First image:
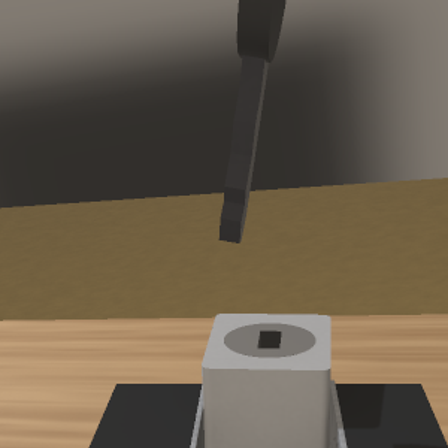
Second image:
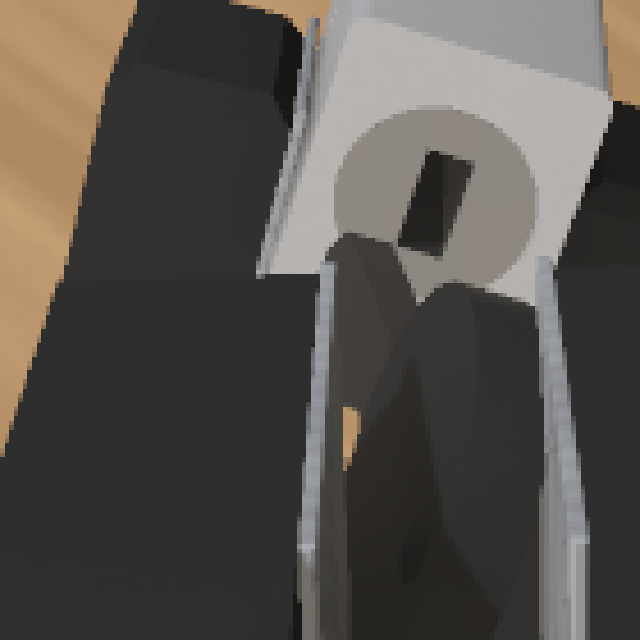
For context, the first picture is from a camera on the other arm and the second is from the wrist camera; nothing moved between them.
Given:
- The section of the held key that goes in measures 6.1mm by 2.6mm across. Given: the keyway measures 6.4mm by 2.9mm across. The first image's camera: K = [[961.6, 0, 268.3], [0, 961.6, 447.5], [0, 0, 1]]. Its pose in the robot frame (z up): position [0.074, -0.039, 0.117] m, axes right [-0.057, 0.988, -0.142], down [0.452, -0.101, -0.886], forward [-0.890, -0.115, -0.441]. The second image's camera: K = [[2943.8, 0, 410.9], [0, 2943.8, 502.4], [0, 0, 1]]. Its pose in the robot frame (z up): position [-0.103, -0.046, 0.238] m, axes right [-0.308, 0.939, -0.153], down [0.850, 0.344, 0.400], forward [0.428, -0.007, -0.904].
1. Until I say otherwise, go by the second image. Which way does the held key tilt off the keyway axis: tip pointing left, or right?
left
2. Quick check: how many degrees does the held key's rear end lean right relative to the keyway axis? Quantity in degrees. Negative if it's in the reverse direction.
+10
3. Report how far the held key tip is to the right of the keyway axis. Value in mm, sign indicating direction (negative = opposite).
-4.8
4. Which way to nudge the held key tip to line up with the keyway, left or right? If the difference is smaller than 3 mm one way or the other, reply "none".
right
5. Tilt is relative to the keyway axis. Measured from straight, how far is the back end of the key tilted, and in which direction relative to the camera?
4°, toward the camera
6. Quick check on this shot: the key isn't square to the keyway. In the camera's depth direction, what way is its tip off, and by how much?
Away from the camera, 4°
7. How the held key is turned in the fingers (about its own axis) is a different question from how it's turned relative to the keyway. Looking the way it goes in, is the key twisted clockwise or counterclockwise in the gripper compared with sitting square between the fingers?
It's twisted clockwise in the gripper.
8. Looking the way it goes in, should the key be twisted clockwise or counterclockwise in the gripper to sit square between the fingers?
It should be twisted counterclockwise in the gripper.
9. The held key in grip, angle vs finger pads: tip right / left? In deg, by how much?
9° left
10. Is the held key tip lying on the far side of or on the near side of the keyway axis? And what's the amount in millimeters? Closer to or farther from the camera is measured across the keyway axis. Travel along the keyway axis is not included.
0.9 mm to the near side
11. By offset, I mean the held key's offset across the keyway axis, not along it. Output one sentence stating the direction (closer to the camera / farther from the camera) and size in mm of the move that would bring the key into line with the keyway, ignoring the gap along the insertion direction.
Move it 0.9 mm farther from the camera.
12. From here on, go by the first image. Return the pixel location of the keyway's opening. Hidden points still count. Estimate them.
x=269, y=339
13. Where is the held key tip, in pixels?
x=230, y=240
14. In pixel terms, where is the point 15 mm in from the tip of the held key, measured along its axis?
x=247, y=115
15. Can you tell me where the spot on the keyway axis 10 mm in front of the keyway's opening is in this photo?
x=269, y=265
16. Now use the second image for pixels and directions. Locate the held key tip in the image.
x=344, y=270
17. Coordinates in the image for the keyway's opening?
x=434, y=204
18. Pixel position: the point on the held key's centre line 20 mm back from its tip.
x=398, y=408
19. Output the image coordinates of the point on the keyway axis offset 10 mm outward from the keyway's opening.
x=431, y=270
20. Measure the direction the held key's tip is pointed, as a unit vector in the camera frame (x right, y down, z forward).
[-0.15, -0.41, 0.90]
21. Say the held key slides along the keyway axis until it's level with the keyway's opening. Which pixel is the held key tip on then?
x=355, y=182
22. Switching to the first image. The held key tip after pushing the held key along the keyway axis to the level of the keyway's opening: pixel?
x=232, y=339
